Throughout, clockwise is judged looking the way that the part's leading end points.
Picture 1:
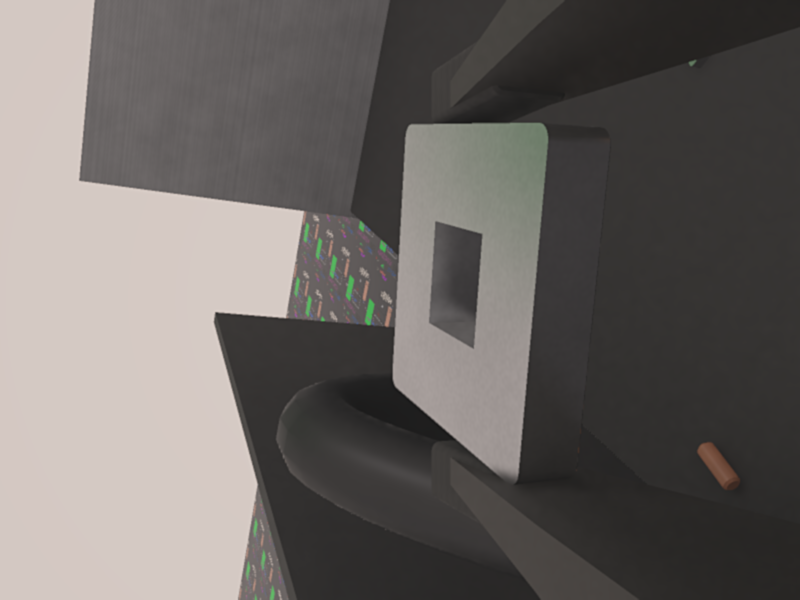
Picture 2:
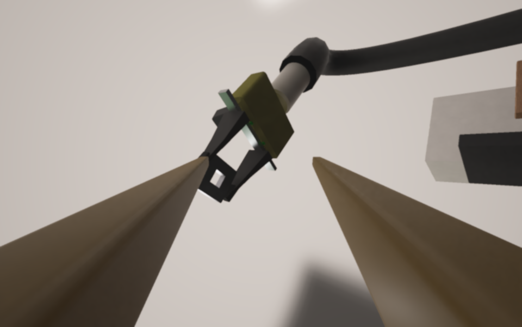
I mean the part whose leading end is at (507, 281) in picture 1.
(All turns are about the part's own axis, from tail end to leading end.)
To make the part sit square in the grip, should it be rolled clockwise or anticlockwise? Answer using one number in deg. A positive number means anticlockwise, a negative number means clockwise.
11.6

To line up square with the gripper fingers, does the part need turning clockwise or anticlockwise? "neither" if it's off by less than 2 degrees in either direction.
Anticlockwise

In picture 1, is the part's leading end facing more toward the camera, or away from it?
Away
